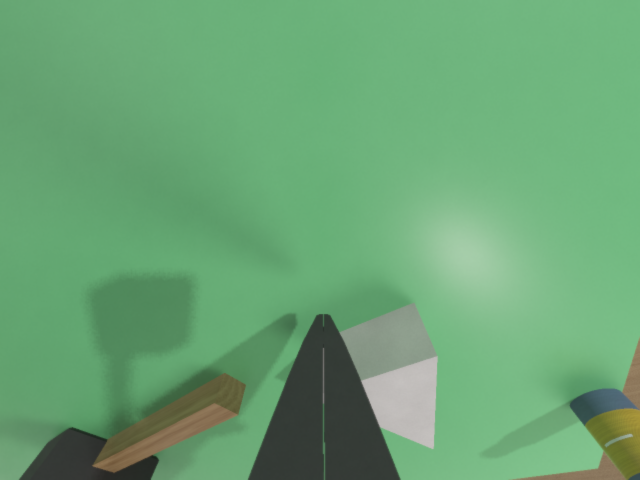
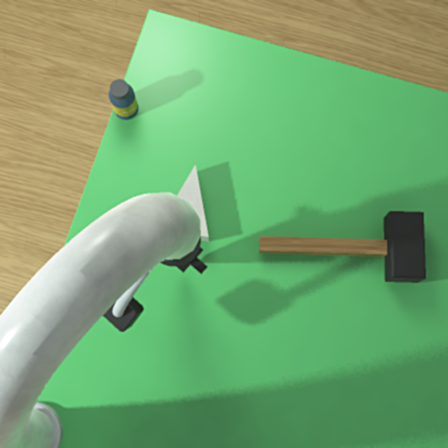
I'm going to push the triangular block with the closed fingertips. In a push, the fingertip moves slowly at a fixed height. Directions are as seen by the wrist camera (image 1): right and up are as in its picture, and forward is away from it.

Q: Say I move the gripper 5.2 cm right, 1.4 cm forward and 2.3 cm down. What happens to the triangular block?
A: It slides, and turns clockwise by about 20° (seen from above).

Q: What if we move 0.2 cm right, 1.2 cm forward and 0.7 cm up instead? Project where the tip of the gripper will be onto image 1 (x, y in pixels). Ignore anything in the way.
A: (326, 298)

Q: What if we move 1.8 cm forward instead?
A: (322, 308)

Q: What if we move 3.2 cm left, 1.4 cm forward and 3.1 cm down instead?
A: (267, 363)
